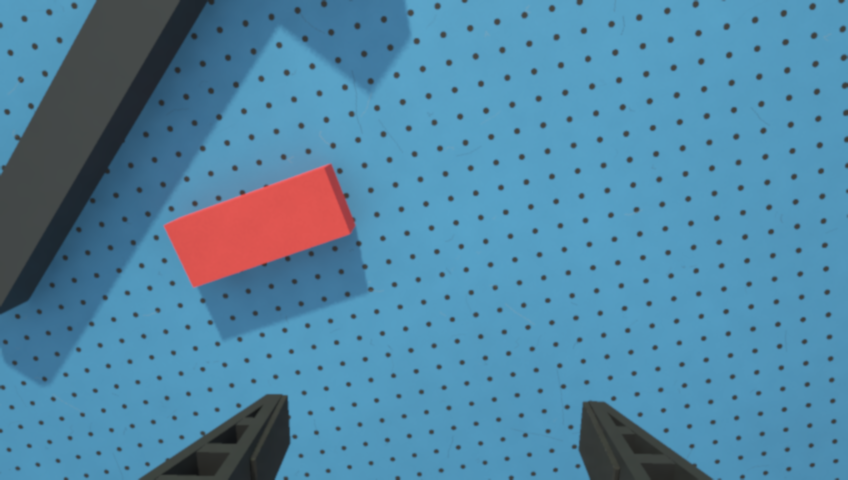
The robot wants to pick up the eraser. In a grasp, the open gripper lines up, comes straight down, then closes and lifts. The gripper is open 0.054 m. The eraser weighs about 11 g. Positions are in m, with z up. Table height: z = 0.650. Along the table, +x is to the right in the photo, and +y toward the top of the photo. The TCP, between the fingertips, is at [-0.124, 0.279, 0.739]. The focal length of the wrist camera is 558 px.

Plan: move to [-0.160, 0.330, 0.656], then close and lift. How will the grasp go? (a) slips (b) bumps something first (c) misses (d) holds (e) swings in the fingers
c

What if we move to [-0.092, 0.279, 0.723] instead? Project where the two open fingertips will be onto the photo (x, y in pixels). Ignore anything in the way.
[456, 378] and [712, 383]

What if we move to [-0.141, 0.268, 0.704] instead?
[262, 380] and [476, 385]
